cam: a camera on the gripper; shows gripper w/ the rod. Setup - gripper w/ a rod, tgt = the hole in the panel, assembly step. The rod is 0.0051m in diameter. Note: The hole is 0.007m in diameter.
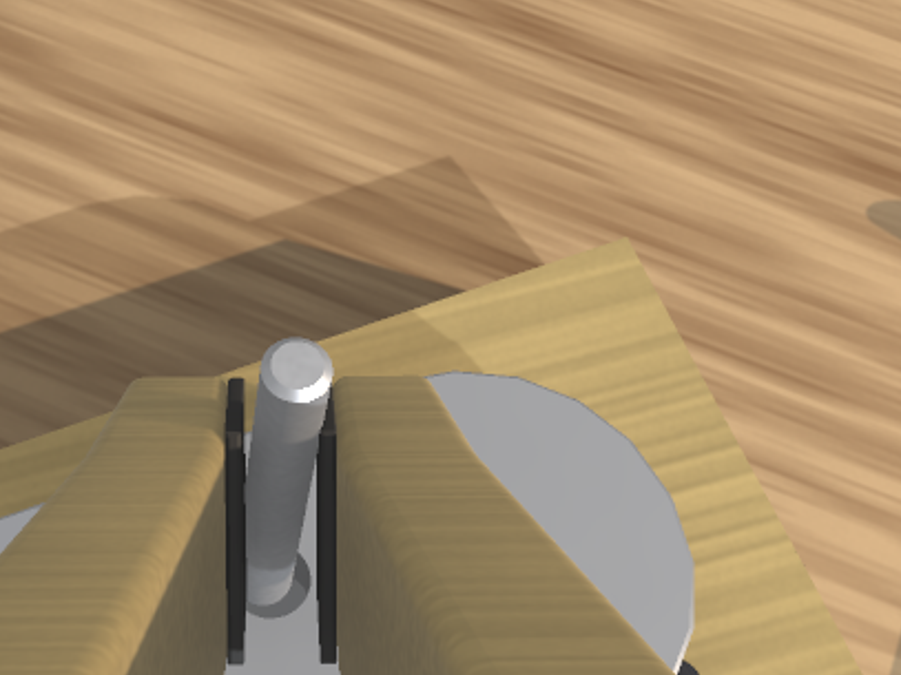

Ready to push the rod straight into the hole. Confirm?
Not yet. Swing the rod's top 4° left, pivoting on its tip. Shift the rod 0.7 mm right. Then slide it straight in.

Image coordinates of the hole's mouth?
(270, 579)

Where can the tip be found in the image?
(262, 580)

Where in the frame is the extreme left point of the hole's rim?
(230, 581)

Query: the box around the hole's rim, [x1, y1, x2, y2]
[230, 542, 310, 618]

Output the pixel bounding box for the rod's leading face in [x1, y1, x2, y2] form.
[240, 559, 283, 600]

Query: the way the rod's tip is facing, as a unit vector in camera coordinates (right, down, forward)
[-0.07, 0.50, 0.86]

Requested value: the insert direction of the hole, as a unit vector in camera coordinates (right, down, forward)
[0.00, 0.51, 0.86]

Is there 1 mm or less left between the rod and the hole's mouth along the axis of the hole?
yes
